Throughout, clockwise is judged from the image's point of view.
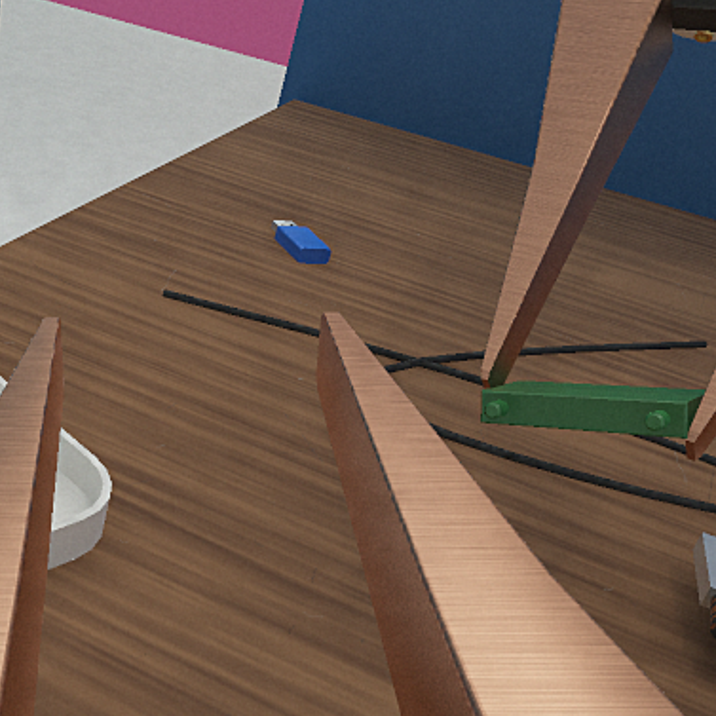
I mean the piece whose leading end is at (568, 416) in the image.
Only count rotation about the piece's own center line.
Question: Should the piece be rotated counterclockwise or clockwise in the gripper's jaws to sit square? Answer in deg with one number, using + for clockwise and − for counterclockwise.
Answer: 14
